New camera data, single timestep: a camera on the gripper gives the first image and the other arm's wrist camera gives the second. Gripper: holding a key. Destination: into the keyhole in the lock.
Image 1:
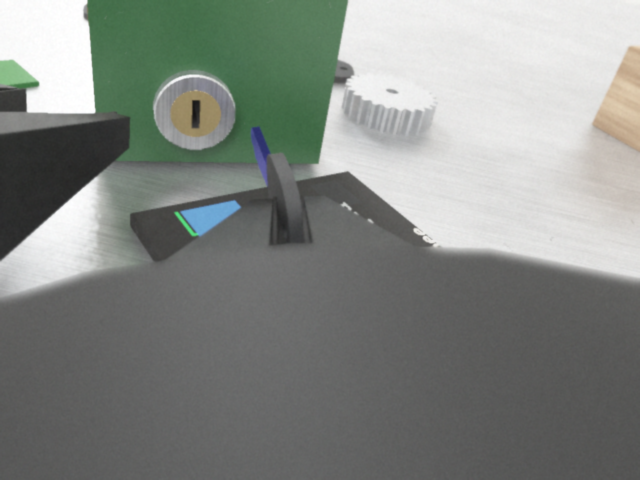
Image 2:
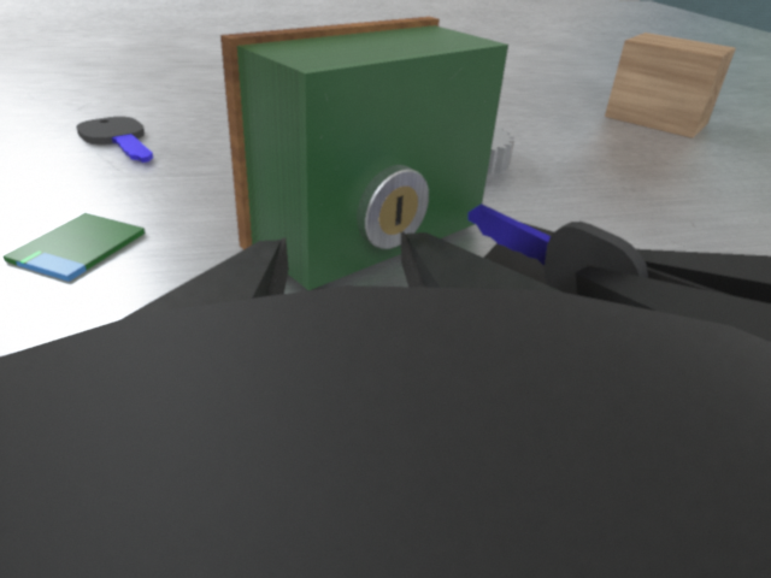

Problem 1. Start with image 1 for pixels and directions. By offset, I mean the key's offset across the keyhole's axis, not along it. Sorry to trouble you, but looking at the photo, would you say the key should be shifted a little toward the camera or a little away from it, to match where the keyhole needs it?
toward

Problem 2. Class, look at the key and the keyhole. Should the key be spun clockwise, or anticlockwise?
clockwise

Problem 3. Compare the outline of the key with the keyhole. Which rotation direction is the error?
Counterclockwise

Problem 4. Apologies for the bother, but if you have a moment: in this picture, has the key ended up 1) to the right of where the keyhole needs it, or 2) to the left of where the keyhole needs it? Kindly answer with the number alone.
1

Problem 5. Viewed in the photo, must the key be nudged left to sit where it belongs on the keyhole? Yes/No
Yes

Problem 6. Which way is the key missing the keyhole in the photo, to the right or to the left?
It's missing it to the right.
